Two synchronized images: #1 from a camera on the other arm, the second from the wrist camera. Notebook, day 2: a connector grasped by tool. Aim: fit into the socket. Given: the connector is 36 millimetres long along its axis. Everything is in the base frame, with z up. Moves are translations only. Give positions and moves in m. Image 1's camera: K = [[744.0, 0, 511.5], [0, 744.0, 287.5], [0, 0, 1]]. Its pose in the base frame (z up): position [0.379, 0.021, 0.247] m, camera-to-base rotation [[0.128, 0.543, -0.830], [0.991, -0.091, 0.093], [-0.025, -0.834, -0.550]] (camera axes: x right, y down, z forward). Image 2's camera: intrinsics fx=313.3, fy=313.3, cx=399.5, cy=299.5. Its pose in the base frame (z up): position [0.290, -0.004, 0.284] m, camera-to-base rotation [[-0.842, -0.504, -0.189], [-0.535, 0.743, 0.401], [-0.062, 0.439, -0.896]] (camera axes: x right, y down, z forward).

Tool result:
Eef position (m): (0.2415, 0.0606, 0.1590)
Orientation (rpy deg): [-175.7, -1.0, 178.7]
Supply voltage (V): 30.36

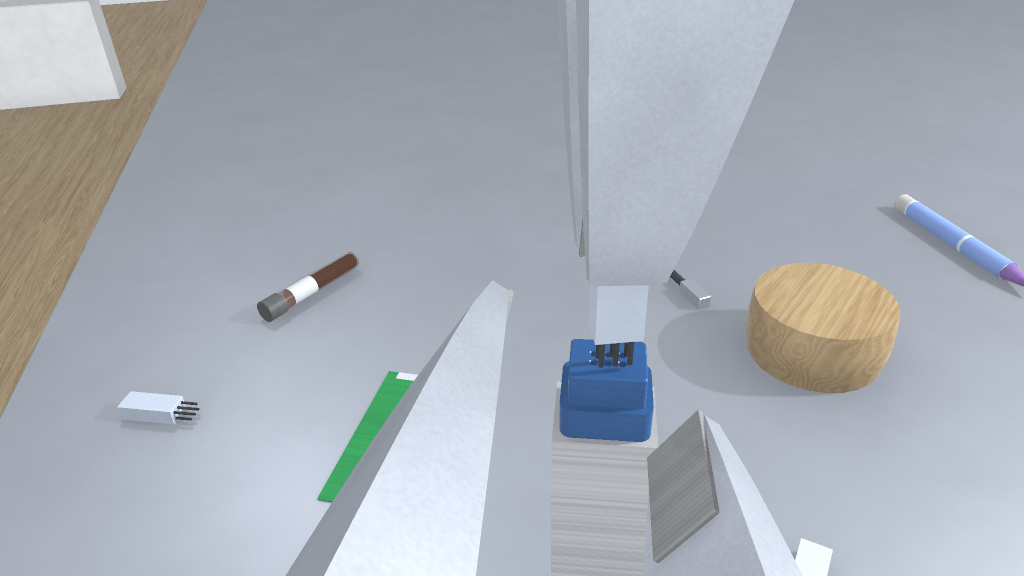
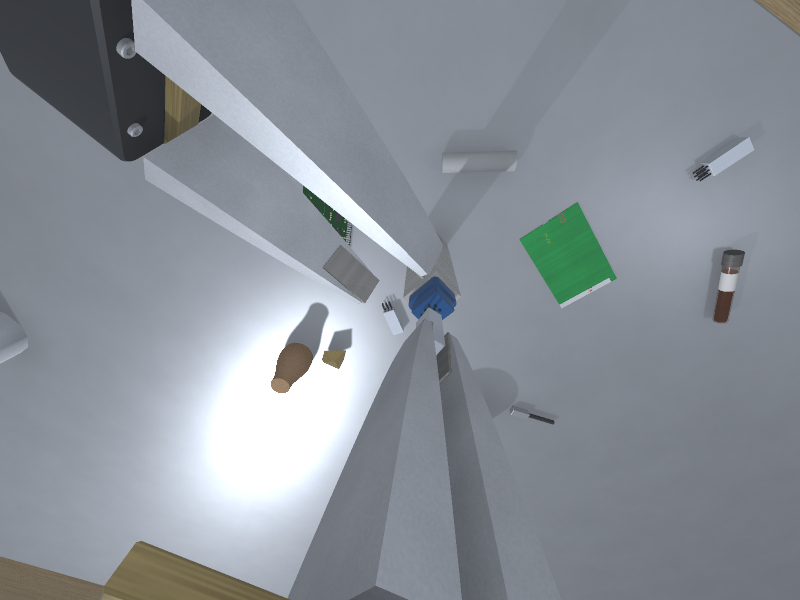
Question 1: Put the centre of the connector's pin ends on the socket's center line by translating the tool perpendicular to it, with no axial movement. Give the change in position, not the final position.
(-0.0028, -0.0006, 0.0000)
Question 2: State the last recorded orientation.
[-175.7, -1.0, 178.7]
